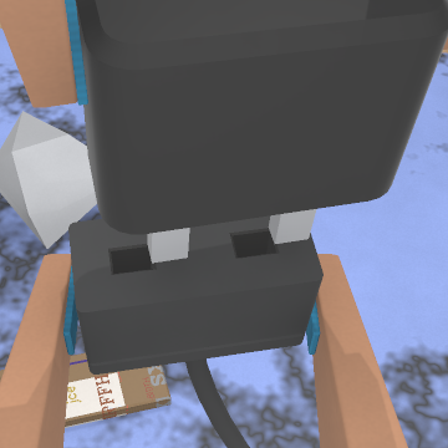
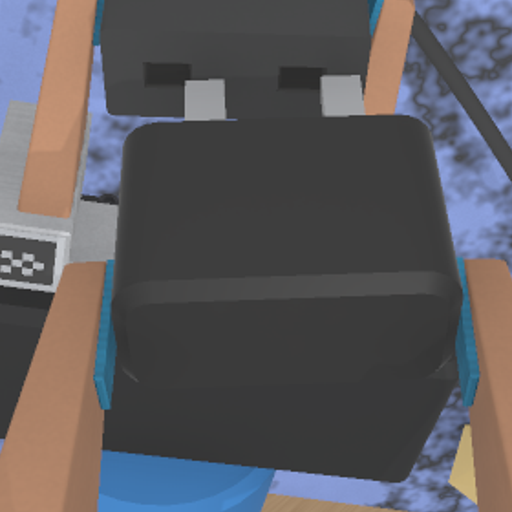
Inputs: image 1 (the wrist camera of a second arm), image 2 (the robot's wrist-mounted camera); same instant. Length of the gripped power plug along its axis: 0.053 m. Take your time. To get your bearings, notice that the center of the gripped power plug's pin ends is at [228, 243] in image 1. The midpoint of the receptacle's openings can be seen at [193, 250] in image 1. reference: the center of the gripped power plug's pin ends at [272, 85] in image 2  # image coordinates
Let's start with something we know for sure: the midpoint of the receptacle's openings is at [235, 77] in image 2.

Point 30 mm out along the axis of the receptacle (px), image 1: [198, 137]
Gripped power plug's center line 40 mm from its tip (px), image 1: [252, 65]
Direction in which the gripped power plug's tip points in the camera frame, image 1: [-0.04, 0.61, 0.79]
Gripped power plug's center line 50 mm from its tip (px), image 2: [287, 325]
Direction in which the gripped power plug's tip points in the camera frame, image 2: [-0.04, -0.73, 0.68]
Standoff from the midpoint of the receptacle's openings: 1.3 mm
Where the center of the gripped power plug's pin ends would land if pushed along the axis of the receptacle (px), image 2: [272, 80]
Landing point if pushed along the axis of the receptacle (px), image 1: [228, 247]
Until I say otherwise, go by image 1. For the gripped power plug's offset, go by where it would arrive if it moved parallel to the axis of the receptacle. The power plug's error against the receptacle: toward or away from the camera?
Away
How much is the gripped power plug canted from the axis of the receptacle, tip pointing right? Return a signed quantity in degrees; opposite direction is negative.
-1
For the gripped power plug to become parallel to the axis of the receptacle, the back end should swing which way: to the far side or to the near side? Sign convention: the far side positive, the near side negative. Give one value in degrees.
-4
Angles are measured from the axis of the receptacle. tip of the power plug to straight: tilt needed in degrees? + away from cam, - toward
+4°
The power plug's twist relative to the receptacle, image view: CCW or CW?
CCW
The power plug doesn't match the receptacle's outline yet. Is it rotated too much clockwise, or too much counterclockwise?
It's rotated too much counterclockwise.
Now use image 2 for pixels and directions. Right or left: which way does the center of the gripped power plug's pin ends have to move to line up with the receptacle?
Left
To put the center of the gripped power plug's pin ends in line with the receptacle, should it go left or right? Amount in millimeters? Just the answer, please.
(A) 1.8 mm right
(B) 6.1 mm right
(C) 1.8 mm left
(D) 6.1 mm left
D
